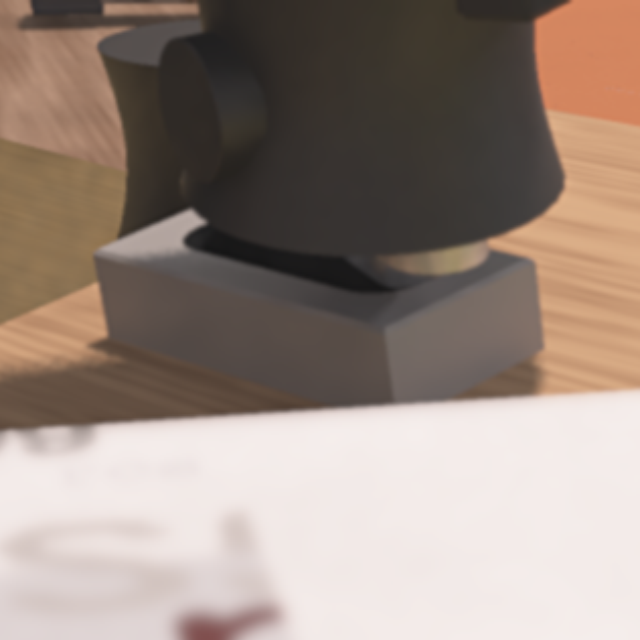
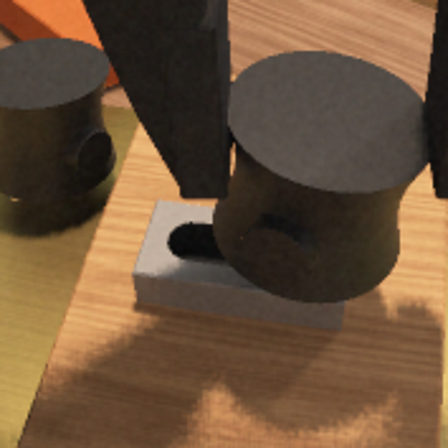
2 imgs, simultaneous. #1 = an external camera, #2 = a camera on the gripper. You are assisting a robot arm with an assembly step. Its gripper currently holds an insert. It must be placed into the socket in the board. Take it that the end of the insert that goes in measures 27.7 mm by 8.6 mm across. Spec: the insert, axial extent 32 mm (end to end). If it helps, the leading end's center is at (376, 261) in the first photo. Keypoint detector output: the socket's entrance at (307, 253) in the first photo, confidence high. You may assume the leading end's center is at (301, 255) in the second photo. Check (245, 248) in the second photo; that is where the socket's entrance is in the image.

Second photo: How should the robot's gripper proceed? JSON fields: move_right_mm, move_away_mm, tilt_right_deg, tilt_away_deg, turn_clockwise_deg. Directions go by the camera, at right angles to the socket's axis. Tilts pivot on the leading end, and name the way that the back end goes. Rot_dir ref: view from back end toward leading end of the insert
{"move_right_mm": -9.6, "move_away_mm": 2.4, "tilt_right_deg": -6, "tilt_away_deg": -1, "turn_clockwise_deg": -15}
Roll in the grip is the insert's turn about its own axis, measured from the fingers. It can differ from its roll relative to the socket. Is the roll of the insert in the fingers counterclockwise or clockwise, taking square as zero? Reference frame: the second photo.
clockwise
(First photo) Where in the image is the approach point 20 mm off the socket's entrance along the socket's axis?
(273, 22)
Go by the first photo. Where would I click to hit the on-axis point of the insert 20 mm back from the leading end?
(368, 25)
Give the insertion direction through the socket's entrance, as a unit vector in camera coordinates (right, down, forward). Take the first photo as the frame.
[0.11, 0.88, 0.46]
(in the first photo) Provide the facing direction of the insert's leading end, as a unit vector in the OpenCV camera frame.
[0.01, 0.86, 0.51]
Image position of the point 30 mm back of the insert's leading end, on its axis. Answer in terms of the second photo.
(330, 124)
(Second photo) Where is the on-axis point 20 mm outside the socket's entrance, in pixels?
(245, 167)
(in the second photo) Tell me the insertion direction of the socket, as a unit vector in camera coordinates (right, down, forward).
[-0.04, 0.73, 0.68]
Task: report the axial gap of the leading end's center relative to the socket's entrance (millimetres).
1.4 mm
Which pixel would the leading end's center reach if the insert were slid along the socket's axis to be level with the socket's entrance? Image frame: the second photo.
(300, 261)
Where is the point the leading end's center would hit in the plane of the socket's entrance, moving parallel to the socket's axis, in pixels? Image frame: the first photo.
(378, 278)
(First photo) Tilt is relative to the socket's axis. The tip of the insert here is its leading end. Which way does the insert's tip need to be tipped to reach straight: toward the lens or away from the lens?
Toward the lens, by 3°.
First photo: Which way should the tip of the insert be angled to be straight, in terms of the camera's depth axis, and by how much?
Toward the camera, 3°
